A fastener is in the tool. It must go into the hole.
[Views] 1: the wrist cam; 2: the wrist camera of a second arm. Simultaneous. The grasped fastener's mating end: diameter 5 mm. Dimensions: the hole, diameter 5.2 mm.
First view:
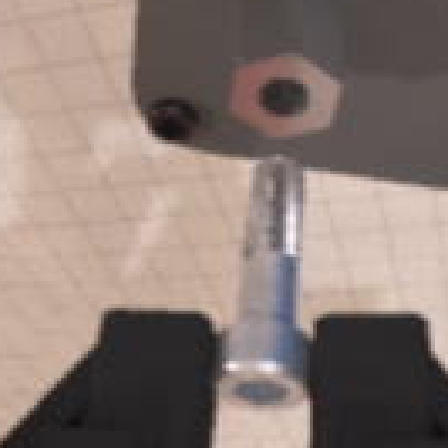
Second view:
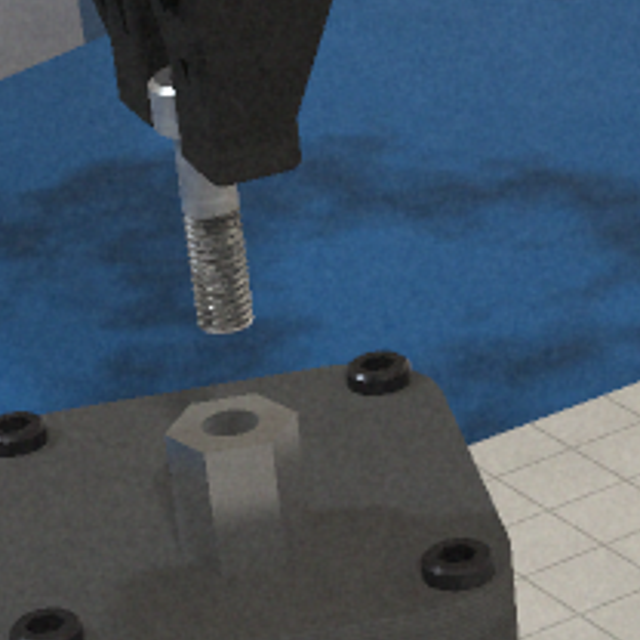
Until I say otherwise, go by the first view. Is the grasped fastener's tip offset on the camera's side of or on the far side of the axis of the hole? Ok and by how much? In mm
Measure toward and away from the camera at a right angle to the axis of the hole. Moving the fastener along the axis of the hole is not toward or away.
0.8 mm to the far side
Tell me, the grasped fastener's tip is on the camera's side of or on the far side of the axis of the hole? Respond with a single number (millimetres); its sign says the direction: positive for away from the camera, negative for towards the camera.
+0.8
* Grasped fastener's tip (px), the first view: (278, 173)
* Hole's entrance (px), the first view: (284, 97)
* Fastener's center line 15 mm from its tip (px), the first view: (267, 309)
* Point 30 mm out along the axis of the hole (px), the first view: (261, 364)
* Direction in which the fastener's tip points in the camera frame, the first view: [0.00, -0.68, 0.73]
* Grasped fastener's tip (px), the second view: (226, 322)
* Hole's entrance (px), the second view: (230, 423)
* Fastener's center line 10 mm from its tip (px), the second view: (212, 215)
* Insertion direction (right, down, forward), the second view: [0.12, 0.85, 0.51]
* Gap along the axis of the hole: 9.4 mm
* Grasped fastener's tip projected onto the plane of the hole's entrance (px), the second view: (239, 420)
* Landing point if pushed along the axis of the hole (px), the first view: (284, 103)
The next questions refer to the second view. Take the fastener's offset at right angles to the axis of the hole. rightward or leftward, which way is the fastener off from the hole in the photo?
rightward
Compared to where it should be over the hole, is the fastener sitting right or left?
right
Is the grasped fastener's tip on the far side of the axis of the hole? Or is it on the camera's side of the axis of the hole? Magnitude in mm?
0.3 mm to the far side
